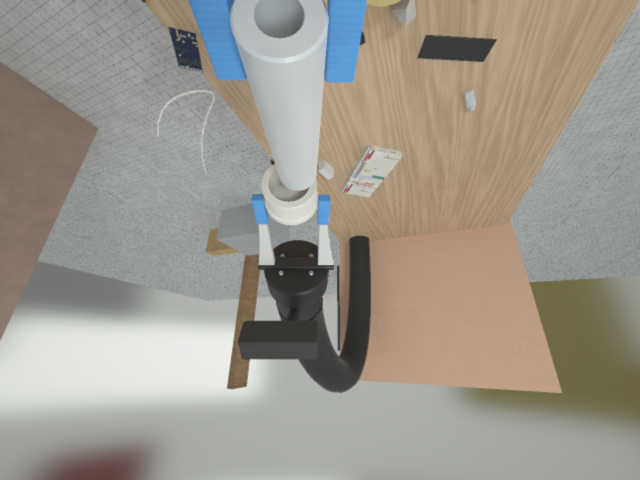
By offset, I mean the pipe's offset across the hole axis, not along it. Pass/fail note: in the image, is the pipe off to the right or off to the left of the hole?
Off to the right

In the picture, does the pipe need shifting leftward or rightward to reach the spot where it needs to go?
It needs shifting leftward.

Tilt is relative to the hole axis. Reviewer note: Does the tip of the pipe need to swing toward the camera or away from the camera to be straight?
The tip needs to swing 13° toward the camera.

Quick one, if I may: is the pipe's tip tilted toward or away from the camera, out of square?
Away

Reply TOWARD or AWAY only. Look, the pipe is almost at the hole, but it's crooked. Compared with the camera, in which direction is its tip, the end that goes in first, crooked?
AWAY
